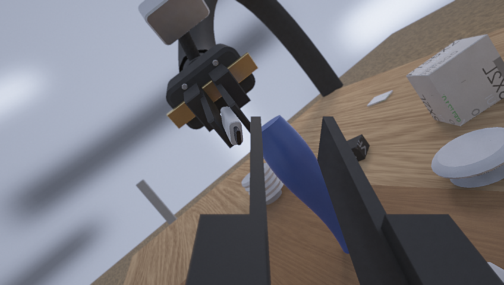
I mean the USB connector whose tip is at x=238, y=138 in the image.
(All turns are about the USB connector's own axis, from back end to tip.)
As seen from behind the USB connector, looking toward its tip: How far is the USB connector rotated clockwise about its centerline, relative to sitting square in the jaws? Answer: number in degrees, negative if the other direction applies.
-30

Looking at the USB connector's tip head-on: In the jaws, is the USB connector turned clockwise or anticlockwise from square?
Clockwise

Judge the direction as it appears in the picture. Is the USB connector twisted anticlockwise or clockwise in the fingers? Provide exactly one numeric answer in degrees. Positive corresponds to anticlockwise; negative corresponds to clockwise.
-30
